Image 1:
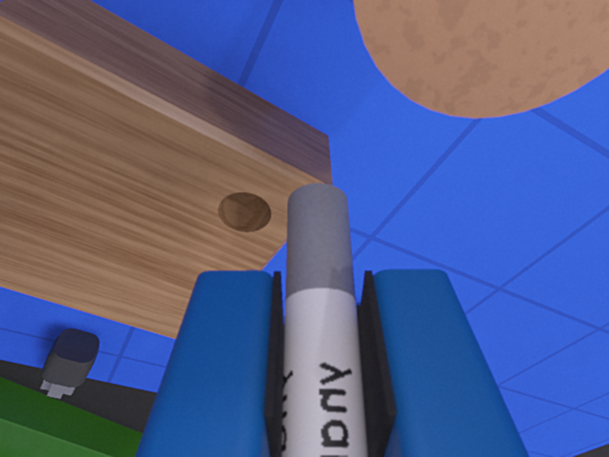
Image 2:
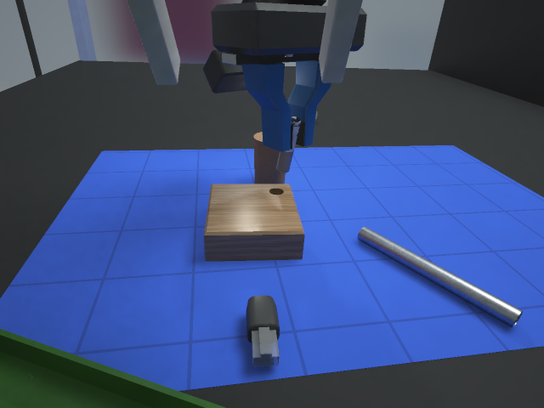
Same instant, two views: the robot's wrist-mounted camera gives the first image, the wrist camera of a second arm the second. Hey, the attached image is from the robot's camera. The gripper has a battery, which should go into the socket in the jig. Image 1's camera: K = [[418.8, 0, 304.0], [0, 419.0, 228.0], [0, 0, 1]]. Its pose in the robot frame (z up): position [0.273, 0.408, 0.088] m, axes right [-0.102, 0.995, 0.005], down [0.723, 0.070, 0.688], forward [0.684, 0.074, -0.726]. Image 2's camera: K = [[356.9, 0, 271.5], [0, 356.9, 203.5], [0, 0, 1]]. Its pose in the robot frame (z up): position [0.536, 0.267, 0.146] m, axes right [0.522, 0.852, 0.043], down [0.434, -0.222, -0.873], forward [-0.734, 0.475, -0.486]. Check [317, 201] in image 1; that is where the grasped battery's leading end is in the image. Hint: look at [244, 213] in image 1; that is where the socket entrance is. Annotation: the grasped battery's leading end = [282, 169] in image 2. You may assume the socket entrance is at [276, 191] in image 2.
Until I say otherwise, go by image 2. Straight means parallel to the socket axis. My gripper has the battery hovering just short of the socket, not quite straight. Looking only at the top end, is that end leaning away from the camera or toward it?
Toward the camera.
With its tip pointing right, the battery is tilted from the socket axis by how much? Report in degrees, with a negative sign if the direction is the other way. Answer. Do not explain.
-8
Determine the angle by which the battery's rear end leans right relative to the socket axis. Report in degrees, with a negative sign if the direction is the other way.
8
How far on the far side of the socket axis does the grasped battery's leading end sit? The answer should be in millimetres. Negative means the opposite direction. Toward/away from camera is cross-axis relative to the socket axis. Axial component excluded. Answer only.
19
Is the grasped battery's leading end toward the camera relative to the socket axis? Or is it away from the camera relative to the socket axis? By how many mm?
Away, 19 mm
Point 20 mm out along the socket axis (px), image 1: [233, 287]
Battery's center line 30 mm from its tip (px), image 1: [322, 377]
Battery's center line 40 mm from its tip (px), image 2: [292, 123]
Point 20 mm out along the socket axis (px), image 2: [277, 167]
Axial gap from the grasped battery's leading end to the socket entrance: 10 mm
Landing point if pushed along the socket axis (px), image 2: [281, 181]
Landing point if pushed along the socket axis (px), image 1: [316, 166]
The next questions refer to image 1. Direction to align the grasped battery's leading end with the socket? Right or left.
Left
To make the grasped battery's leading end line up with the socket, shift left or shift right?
Left
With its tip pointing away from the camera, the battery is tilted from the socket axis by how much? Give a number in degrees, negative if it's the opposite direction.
-12
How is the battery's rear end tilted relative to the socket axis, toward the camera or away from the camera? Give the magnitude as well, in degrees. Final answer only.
Away, 12 degrees
